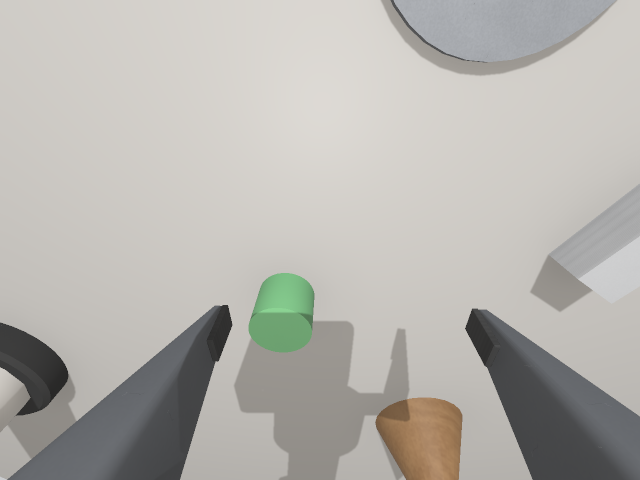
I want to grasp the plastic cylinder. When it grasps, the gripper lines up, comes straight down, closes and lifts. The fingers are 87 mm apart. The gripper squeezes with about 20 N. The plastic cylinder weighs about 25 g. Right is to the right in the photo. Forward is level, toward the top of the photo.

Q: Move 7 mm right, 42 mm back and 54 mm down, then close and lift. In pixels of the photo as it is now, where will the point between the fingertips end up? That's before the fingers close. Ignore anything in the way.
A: (351, 300)

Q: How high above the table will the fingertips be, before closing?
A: 6 mm

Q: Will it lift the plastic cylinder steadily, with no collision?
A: No

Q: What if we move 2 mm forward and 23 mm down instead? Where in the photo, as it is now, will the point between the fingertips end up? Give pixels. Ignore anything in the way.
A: (345, 274)

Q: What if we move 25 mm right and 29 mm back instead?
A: (403, 368)
